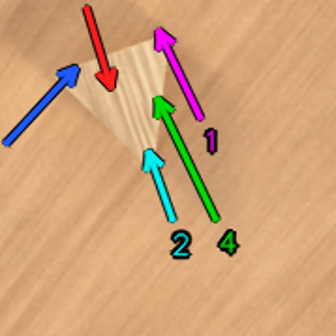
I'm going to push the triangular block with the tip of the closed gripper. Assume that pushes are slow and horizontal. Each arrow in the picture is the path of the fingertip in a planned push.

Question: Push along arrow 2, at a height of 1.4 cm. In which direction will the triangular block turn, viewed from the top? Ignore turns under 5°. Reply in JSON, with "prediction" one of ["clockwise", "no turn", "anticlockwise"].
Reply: {"prediction": "no turn"}

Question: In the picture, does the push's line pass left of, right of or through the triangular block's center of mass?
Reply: Through it

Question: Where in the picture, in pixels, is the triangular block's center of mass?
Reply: (127, 91)

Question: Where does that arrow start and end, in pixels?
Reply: From (172, 219) to (148, 152)
